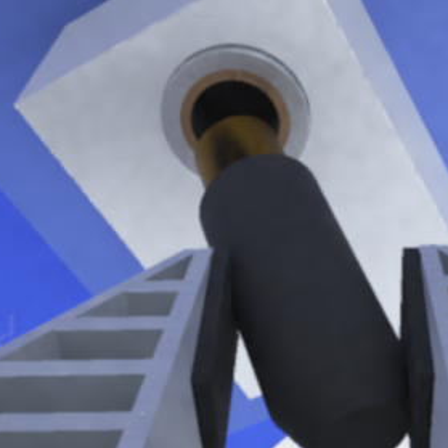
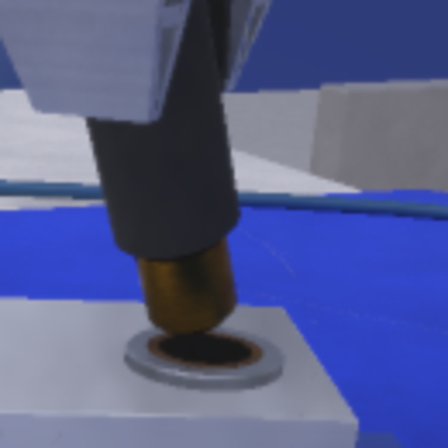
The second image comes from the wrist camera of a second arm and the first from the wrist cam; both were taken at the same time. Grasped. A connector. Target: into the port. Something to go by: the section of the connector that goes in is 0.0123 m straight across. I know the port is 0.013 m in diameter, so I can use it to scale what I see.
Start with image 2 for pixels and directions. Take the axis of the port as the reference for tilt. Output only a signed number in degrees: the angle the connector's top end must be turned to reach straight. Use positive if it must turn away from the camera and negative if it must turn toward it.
15
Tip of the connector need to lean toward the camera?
Yes
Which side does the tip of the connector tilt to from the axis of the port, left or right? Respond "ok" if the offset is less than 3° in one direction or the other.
right
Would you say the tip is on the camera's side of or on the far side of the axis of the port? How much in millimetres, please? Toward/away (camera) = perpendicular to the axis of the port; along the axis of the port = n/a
far side, 0.6 mm
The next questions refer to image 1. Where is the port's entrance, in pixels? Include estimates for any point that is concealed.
[235, 122]
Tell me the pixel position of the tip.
[233, 146]
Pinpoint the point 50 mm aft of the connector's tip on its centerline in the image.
[349, 409]
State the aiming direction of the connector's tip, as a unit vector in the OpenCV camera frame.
[-0.32, -0.70, 0.64]
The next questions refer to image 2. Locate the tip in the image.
[194, 318]
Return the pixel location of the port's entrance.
[205, 349]
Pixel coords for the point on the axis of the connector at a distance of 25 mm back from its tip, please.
[160, 143]
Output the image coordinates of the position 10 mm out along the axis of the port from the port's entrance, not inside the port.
[212, 276]
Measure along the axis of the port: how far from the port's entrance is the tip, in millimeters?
3.9 mm
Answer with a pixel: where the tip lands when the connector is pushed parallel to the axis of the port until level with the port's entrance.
[192, 346]
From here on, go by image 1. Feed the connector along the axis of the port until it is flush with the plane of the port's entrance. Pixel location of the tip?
[236, 134]
